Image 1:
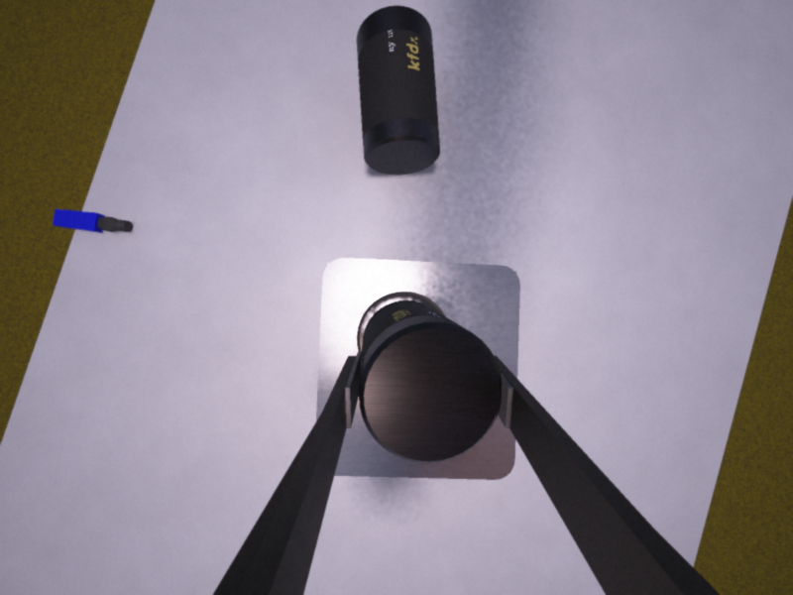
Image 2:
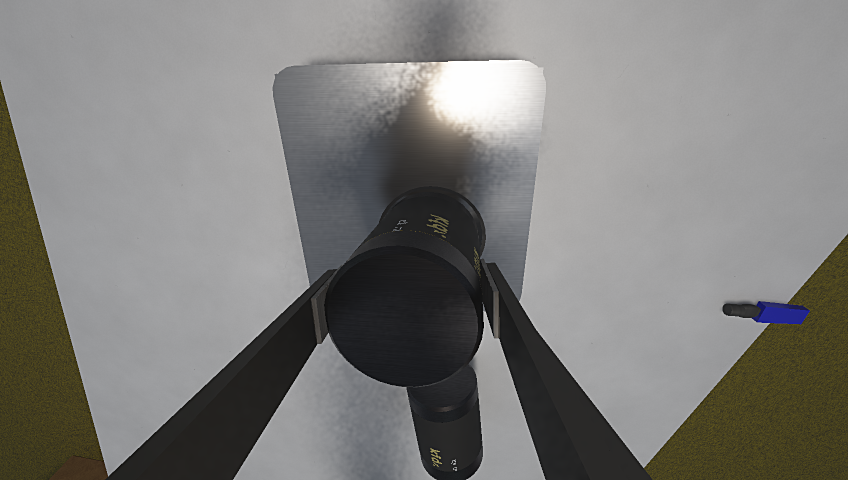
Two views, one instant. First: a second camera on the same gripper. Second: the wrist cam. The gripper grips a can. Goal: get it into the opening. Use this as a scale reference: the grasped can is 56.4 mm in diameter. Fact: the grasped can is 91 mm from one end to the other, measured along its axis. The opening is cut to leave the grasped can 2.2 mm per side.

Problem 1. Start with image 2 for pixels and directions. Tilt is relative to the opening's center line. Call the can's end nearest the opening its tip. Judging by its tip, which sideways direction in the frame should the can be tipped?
Left
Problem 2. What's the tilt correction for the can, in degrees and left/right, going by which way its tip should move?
5° left
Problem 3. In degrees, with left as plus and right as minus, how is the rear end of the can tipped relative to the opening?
+5°
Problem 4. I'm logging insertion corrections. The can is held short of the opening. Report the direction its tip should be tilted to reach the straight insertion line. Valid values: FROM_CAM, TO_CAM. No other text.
TO_CAM
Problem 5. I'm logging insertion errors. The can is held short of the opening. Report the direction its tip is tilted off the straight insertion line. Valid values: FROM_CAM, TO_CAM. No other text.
FROM_CAM
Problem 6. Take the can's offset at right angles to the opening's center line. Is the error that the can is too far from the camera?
No
